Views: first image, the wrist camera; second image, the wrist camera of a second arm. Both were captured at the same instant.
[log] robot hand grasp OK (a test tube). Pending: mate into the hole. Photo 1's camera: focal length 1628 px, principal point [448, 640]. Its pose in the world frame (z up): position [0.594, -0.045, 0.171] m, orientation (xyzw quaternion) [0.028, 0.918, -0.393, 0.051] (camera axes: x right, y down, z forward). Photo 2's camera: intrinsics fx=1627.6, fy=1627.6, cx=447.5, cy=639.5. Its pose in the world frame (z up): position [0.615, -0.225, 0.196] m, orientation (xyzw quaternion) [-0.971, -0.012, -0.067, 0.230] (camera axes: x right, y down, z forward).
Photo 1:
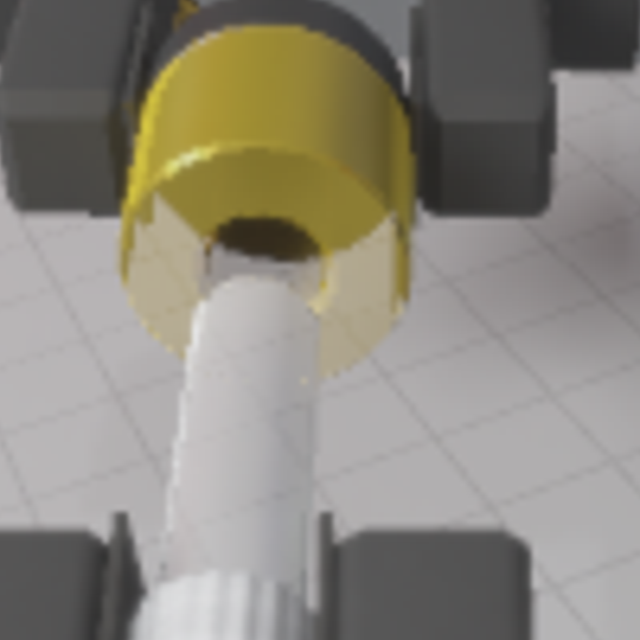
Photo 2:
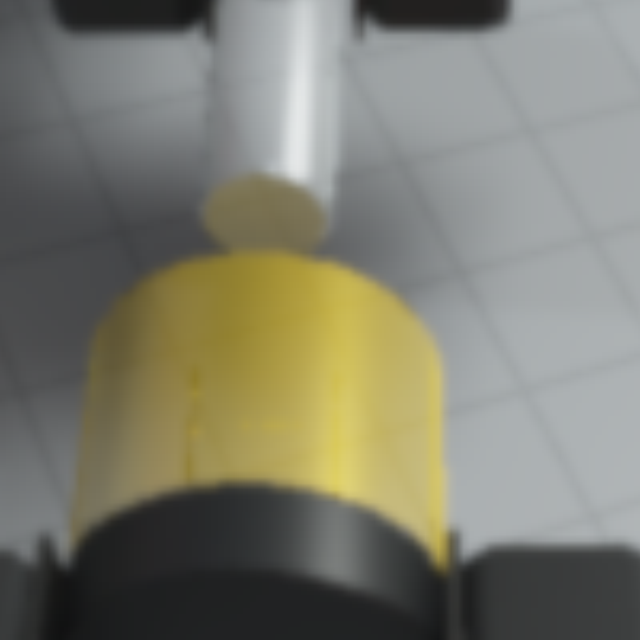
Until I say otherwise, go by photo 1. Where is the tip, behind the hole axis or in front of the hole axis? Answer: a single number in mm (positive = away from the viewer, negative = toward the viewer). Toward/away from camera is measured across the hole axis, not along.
-3

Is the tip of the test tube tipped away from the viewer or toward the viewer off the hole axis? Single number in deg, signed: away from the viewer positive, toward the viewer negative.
0
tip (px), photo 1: [258, 324]
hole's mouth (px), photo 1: [265, 274]
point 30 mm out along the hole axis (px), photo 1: [241, 539]
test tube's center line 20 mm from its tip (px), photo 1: [240, 512]
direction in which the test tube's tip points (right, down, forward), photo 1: [-0.02, -0.75, 0.66]
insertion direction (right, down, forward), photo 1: [-0.02, -0.75, 0.66]
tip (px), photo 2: [265, 219]
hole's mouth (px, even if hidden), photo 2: [268, 373]
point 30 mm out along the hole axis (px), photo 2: [282, 75]
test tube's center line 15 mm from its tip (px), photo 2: [273, 74]
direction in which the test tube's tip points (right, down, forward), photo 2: [0.02, 0.85, -0.52]
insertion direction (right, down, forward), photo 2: [0.02, 0.85, -0.52]
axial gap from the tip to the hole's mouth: 11 mm
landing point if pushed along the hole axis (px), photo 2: [259, 339]
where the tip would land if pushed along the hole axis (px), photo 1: [266, 237]
